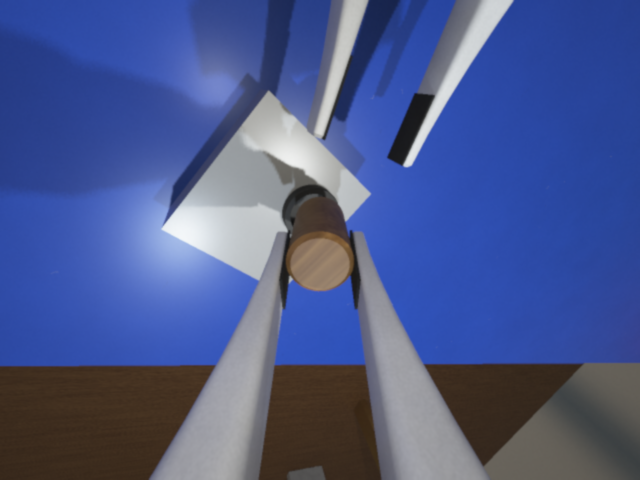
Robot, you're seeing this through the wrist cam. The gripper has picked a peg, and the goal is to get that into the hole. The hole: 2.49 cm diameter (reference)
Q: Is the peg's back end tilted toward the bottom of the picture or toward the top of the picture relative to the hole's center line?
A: Up

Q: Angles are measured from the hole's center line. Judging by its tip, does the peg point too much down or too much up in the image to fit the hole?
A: down

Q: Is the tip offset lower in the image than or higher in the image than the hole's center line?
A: Higher

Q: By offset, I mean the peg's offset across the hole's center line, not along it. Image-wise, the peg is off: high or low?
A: High

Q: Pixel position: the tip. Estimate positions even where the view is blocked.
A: (320, 219)

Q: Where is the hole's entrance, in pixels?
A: (312, 215)

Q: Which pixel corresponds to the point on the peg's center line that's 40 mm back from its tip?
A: (320, 256)

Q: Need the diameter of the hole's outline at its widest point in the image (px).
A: 46 px

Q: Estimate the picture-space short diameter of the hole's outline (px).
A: 40 px

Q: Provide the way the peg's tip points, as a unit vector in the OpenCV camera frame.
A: [0.00, -0.41, 0.91]

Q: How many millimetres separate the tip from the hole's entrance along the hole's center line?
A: 12.3 mm

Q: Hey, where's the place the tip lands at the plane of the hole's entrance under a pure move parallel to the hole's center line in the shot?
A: (312, 210)

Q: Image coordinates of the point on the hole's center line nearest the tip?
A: (319, 225)

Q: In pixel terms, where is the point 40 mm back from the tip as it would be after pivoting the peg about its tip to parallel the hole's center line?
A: (352, 261)
